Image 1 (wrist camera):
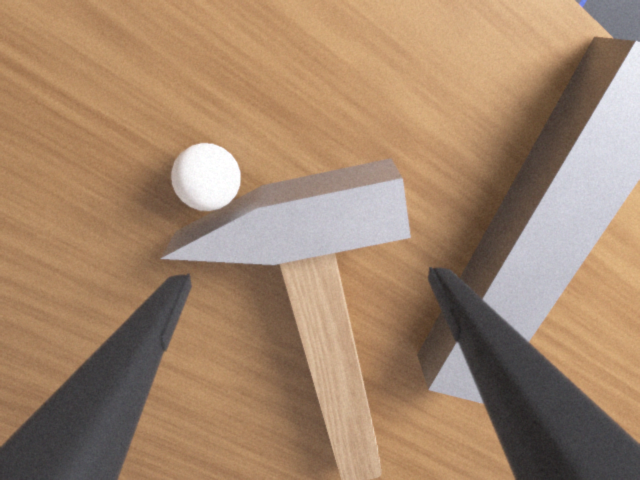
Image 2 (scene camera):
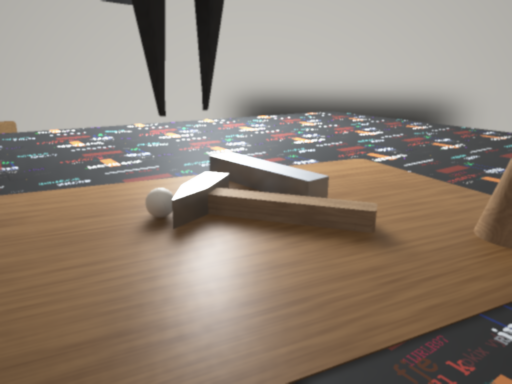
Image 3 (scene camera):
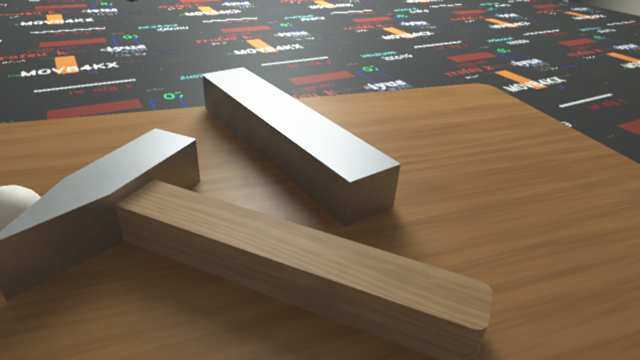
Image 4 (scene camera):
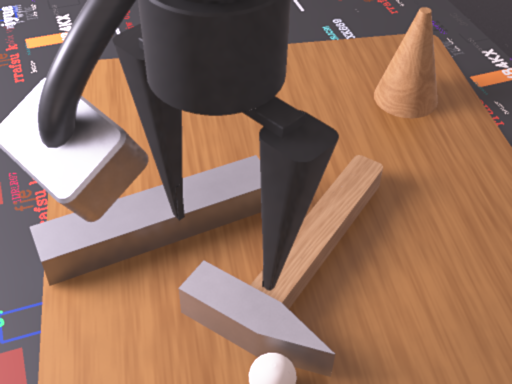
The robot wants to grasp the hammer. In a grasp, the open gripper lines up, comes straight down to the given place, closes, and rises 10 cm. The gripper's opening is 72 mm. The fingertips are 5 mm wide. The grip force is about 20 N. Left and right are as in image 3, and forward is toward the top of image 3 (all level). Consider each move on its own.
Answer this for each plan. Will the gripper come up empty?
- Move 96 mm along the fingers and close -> Yes
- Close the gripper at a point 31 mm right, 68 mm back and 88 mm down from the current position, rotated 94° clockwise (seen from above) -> Yes
